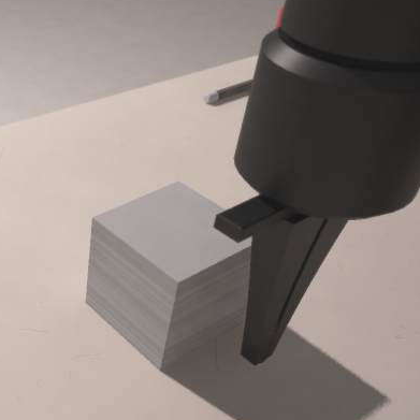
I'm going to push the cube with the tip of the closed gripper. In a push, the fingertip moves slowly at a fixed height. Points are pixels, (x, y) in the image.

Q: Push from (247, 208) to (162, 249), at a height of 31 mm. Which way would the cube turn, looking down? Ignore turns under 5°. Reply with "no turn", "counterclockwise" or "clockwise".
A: counterclockwise
